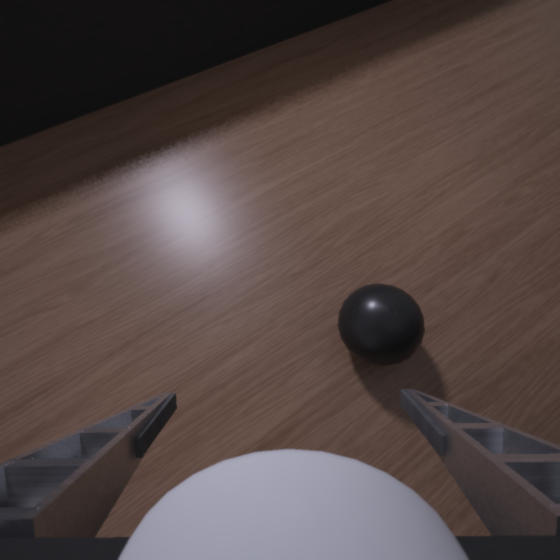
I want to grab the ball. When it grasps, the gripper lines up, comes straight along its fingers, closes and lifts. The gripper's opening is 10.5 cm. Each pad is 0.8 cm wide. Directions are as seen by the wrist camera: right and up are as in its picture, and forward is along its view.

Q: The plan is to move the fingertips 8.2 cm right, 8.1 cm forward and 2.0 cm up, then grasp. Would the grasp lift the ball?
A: Yes.

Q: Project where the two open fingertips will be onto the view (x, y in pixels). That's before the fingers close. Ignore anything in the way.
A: (322, 327) and (459, 325)

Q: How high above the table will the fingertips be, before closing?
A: 4.1 cm
